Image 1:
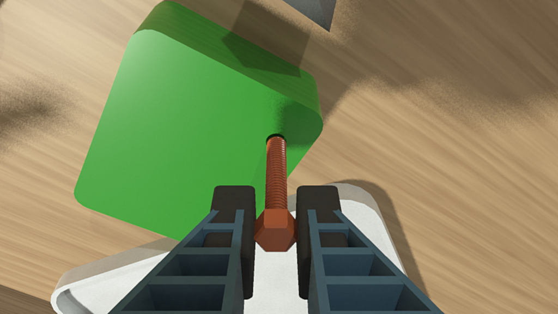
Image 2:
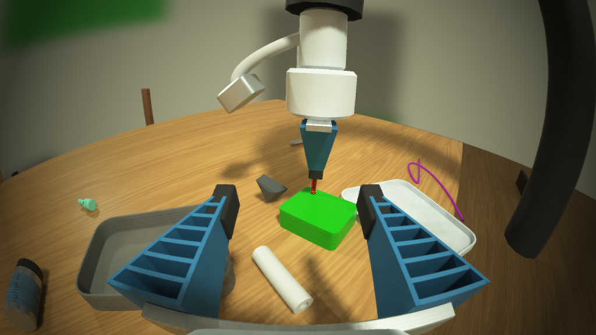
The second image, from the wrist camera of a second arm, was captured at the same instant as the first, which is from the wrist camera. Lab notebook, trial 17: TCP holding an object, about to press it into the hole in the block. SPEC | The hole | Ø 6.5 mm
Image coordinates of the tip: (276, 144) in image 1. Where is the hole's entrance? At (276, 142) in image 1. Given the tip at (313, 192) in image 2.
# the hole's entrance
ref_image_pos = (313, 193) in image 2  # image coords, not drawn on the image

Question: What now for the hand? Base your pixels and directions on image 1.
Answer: It's lined up and straight, so slide it straight in.

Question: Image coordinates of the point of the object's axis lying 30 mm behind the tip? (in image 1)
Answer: (276, 213)

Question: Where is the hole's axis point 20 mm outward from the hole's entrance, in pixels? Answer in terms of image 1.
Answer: (275, 184)

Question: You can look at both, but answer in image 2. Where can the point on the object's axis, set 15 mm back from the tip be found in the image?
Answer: (314, 181)

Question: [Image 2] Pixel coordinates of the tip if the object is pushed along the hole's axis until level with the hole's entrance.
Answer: (313, 193)

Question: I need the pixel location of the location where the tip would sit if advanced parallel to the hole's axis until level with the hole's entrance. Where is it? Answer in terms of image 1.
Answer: (276, 142)
